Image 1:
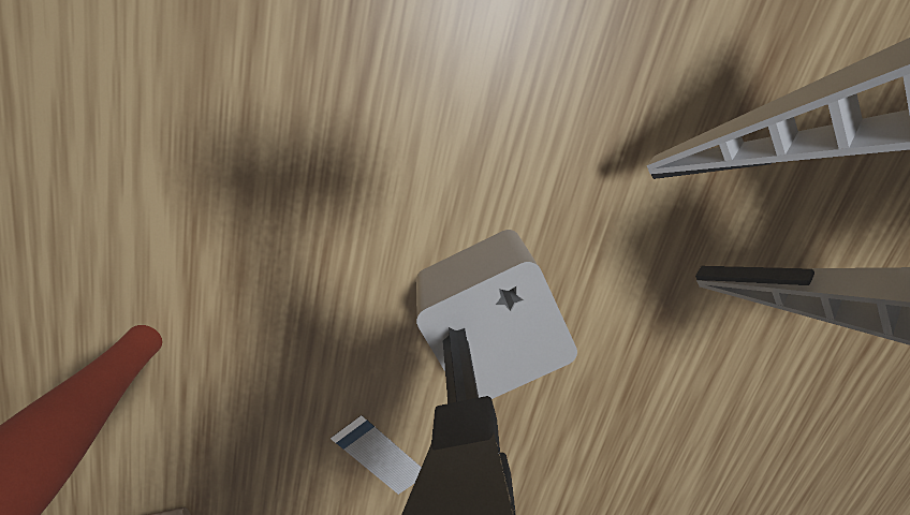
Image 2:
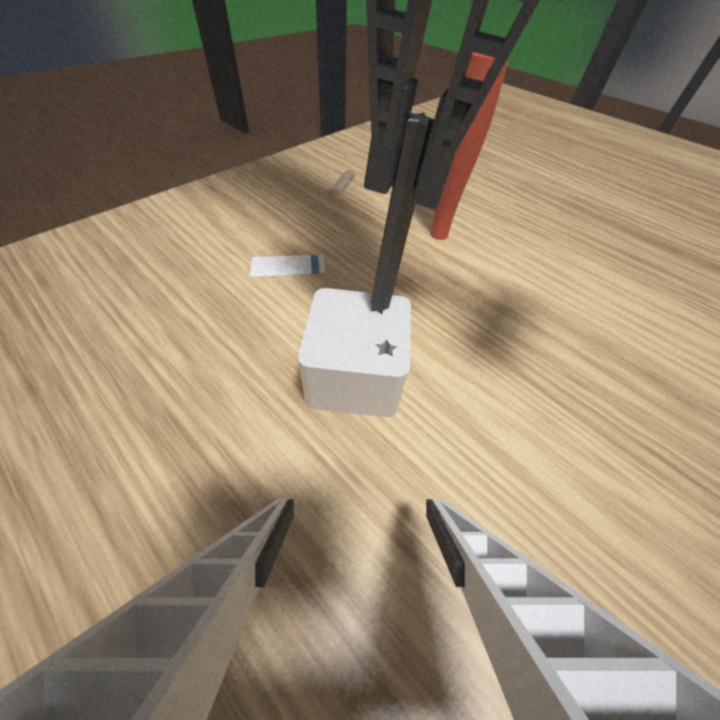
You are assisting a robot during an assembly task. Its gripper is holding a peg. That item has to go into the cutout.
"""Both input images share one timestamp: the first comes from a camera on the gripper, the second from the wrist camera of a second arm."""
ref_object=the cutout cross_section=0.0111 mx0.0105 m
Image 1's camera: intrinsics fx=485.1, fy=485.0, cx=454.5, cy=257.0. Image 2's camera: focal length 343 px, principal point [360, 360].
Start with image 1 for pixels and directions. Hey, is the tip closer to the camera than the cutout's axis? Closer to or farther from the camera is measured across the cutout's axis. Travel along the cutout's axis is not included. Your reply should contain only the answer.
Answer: no

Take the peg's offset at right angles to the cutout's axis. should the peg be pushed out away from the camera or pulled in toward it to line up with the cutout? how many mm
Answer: pulled in toward the camera, 10 mm

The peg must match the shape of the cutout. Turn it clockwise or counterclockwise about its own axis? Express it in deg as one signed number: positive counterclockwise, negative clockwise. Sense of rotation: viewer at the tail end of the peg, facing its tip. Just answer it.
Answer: 12

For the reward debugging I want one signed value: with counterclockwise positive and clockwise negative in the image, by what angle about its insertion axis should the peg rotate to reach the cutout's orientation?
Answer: 12°

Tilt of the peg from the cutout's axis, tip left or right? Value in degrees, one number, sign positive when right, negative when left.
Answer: 0

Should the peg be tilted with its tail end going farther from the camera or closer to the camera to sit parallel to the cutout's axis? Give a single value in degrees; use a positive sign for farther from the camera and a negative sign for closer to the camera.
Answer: 4
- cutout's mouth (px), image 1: [509, 298]
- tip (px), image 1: [455, 337]
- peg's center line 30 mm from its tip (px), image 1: [461, 377]
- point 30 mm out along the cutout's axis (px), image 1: [525, 338]
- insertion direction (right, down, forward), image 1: [-0.08, -0.36, 0.93]
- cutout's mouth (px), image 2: [386, 347]
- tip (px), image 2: [378, 307]
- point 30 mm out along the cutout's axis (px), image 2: [394, 301]
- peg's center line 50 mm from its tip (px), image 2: [397, 220]
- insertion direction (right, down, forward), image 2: [-0.05, 0.60, 0.80]
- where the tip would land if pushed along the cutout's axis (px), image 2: [378, 308]
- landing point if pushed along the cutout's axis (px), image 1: [455, 336]

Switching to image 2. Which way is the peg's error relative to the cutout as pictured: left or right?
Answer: Left
